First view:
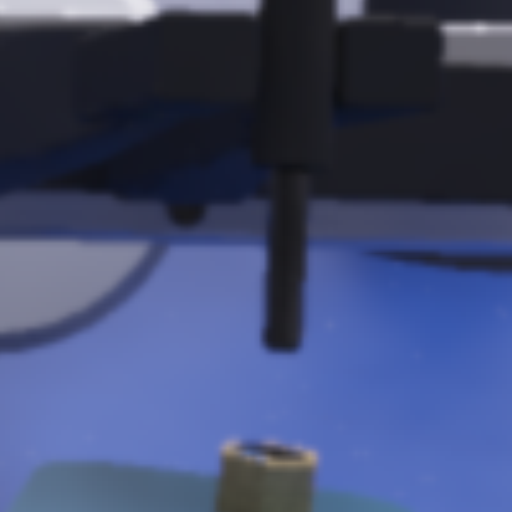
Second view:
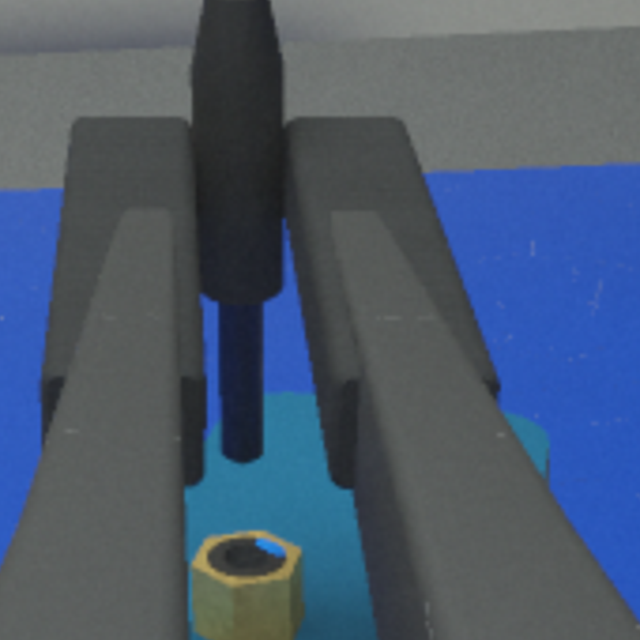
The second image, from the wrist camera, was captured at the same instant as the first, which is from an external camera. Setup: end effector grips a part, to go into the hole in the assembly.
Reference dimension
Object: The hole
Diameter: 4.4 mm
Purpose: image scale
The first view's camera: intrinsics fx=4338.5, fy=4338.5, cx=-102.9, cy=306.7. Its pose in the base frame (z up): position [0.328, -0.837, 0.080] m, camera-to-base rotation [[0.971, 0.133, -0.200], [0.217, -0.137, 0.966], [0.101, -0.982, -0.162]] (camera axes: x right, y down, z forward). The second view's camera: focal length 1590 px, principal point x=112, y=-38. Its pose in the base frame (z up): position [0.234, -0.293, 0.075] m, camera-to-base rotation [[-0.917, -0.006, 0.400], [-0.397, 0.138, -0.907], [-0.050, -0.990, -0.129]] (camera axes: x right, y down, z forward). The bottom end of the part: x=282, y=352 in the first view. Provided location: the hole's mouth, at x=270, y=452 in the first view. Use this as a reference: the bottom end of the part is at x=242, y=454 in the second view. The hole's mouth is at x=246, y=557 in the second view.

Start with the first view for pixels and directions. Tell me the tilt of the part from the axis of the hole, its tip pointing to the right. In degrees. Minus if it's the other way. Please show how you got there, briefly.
Tip at x=282, y=352
30 mm back along its center line: x=295, y=44
If it were straight, that would be at x=318, y=45
The difference has a component of 22.5 px to the left
At about 10.4 px/mm, that's 22.5 / 10.4 = 2.2 mm
Its back end leans asin(2.2 / 30) = 4° that way, so its tip points to the right
Answer: 4

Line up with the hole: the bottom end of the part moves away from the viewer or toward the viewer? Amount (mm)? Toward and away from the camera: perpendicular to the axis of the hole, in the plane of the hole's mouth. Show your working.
The first view: tip at x=282, y=352, hole at x=270, y=452
The second view: tip at x=242, y=454, hole at x=246, y=557
Let g be the gap along the axis, d the offset away from the first view's camera, and s the offset to the right in the first view
s ≈ 0.0 mm
In the first view it looks 9.7 mm out along the axis: 0.98 g + 0.19 d = 9.7
In the second view it looks 8.7 mm out along the axis: 0.88 g - 0.46 d + 0.11 s = 8.7
Solving: g = 9.9 mm, d = 0.0 mm
Answer: 0.0 mm

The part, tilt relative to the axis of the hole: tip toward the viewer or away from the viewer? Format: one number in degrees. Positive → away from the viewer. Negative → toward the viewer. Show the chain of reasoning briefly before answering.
If it were straight, the part would be seen about 81° from end-on
It's seen about 92° from end-on
Its back end leans 92 - 81 = 11° away from the viewer, so its tip points toward the viewer
Answer: -11
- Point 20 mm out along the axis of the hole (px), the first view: x=293, y=250
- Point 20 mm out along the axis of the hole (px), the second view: x=238, y=348
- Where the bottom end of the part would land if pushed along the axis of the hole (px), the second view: x=246, y=557
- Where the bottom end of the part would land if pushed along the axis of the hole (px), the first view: x=270, y=452

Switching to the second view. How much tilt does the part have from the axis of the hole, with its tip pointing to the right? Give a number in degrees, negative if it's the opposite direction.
-1
